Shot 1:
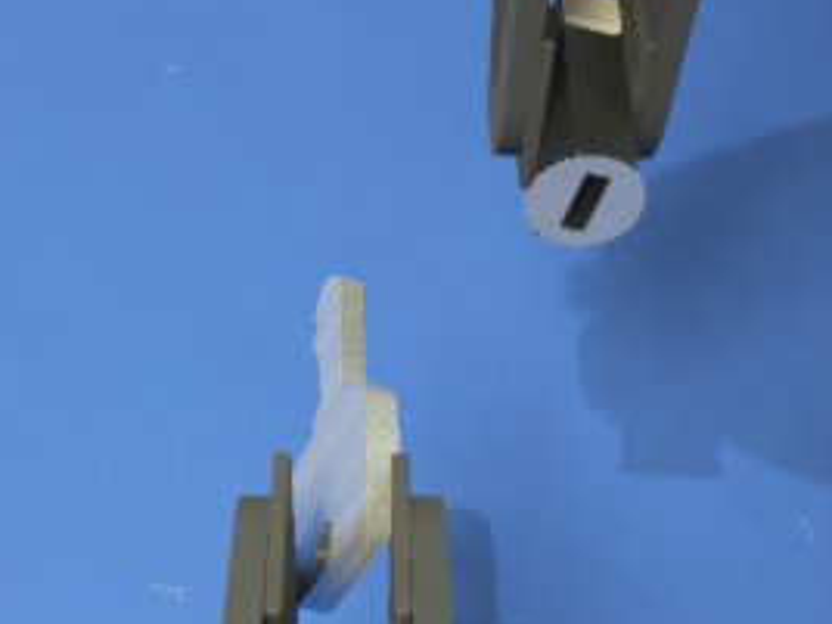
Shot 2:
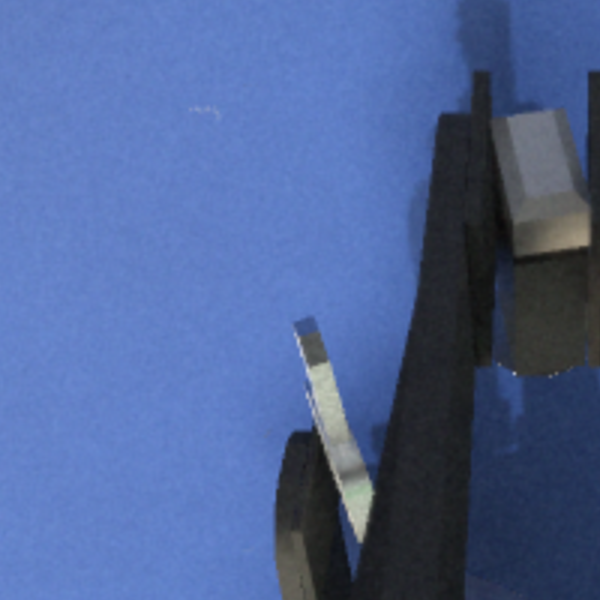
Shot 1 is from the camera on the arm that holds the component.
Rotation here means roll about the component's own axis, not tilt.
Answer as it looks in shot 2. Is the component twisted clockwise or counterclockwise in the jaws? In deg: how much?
Counterclockwise, 25°
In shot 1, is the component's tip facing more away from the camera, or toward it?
Away
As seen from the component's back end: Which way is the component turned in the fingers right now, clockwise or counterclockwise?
Clockwise
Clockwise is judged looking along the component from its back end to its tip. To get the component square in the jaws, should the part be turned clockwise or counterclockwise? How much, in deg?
Counterclockwise, 25°
